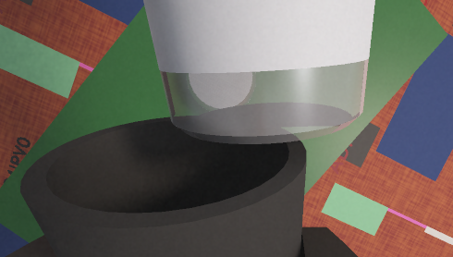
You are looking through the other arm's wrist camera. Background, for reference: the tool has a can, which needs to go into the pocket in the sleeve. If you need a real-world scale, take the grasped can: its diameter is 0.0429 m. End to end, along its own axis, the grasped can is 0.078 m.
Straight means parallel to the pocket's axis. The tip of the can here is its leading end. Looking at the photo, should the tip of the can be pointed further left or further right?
It should be pointed further left.
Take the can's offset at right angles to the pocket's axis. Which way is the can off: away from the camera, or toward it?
away
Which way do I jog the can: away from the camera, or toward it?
toward
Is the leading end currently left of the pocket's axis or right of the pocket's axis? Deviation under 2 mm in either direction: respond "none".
Right
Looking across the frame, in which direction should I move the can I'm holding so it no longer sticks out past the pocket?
To the left.
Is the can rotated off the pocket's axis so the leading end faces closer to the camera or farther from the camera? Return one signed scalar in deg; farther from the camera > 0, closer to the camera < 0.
-3
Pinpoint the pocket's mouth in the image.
[178, 151]
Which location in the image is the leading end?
[267, 118]
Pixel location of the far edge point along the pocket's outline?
[186, 119]
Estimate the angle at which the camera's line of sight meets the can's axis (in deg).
77°
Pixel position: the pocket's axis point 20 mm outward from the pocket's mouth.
[155, 36]
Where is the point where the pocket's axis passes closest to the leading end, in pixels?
[175, 136]
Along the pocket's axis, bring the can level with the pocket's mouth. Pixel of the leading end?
[267, 130]
